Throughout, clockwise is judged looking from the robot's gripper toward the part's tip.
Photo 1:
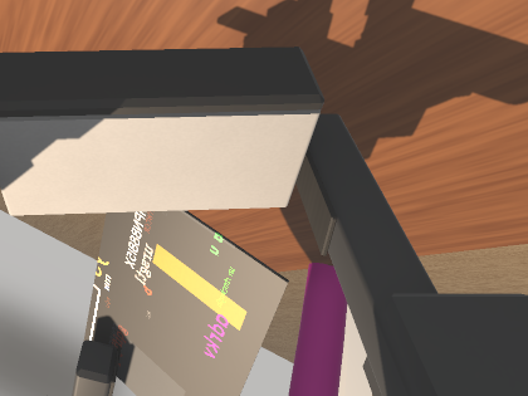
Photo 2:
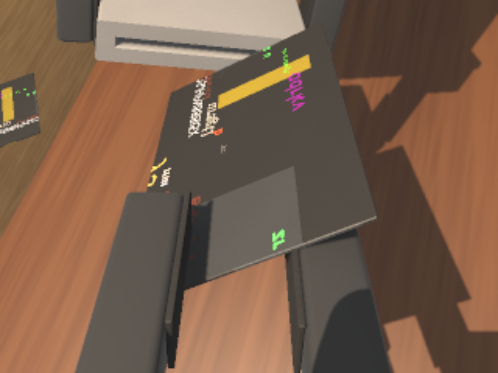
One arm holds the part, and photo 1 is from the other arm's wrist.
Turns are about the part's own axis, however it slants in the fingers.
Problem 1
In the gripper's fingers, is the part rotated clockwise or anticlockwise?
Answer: anticlockwise
